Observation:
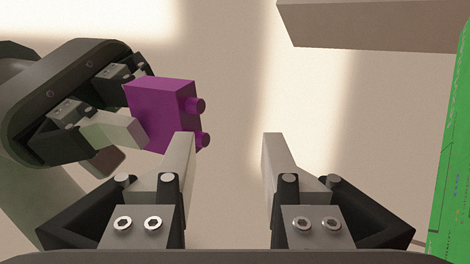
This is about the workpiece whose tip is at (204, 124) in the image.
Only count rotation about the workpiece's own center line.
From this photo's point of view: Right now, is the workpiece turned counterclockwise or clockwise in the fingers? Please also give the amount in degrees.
clockwise, 17.4 degrees
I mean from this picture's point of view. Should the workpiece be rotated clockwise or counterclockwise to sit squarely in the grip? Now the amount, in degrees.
counterclockwise, 17.4 degrees
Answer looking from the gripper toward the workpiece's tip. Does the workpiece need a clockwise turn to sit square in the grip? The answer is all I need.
yes
